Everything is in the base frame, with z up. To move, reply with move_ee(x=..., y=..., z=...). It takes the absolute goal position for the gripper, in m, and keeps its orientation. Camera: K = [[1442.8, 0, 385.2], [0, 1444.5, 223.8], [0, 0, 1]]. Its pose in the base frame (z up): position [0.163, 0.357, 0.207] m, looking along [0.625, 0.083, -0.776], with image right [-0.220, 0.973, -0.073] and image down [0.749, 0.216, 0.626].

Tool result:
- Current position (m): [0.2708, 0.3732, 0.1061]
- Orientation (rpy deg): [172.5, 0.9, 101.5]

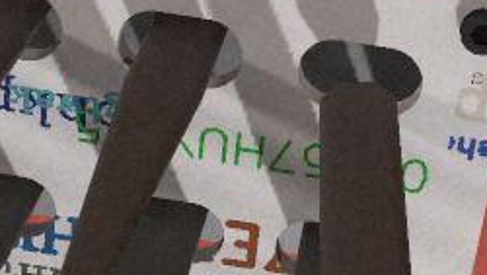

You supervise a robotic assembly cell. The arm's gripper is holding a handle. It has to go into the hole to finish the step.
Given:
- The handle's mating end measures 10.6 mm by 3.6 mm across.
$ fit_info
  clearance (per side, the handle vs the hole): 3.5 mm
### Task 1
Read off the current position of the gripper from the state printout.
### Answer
[0.2708, 0.3732, 0.1061]
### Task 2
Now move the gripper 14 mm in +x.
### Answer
move_ee(x=0.2848, y=0.3732, z=0.1061)
